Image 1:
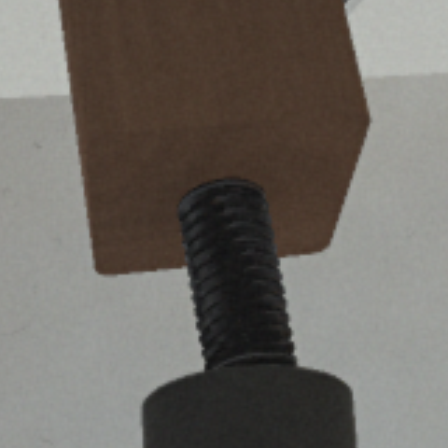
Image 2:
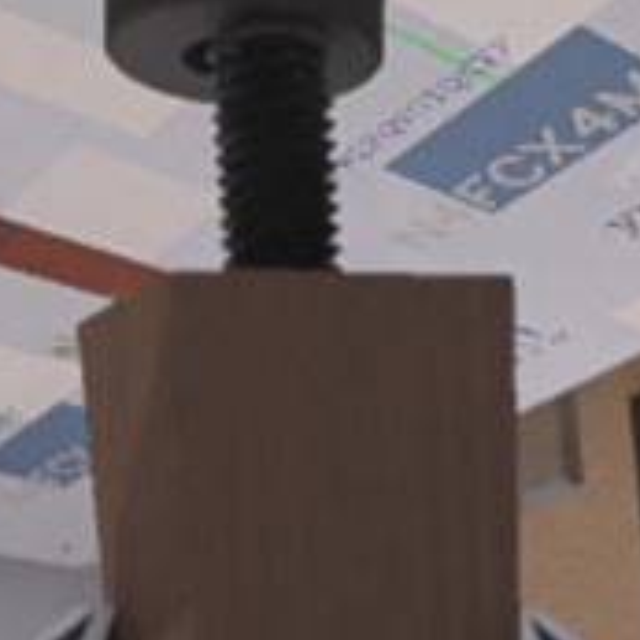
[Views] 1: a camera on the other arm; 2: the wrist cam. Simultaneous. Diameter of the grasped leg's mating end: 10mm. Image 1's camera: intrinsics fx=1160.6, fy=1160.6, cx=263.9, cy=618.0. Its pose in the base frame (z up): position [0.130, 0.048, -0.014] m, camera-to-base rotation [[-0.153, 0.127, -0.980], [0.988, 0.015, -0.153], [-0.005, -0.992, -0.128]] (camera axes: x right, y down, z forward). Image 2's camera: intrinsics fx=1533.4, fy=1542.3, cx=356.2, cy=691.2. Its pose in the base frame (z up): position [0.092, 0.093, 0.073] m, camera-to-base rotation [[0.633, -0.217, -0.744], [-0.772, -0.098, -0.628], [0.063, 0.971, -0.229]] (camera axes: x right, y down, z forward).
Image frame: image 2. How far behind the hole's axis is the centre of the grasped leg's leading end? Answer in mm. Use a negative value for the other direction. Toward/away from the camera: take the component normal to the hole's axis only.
-5.7
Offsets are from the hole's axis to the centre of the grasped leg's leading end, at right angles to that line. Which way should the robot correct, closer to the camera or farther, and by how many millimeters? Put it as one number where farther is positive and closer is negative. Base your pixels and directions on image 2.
+5.7 mm
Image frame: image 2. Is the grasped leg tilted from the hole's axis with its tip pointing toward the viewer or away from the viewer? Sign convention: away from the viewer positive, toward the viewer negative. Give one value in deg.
-4.0
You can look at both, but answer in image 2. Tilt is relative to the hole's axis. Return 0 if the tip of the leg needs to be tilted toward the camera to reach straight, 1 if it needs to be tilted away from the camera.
1
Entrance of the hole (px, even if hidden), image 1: (247, 401)
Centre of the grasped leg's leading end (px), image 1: (253, 376)
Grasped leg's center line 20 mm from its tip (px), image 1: (221, 201)
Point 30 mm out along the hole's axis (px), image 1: (228, 144)
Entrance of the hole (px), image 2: (244, 60)
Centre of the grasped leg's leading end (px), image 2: (269, 42)
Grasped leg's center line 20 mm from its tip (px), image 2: (284, 302)
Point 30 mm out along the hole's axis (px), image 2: (240, 428)
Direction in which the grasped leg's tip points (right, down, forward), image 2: [-0.06, -0.99, -0.11]
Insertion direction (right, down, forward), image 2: [0.02, -1.00, -0.03]
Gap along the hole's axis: 0.6 mm
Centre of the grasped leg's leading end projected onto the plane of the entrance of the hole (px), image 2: (269, 34)
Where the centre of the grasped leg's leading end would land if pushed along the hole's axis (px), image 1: (253, 382)
